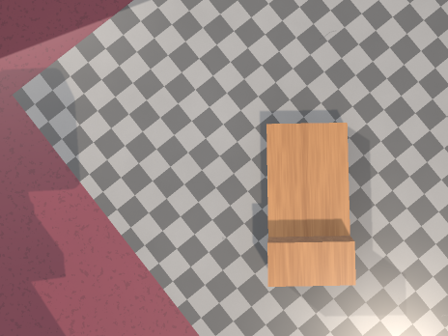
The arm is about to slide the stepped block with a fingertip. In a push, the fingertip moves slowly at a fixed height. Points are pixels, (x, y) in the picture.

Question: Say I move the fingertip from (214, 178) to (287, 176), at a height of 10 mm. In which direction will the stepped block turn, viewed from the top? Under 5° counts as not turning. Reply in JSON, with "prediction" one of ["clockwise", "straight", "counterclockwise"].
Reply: {"prediction": "clockwise"}
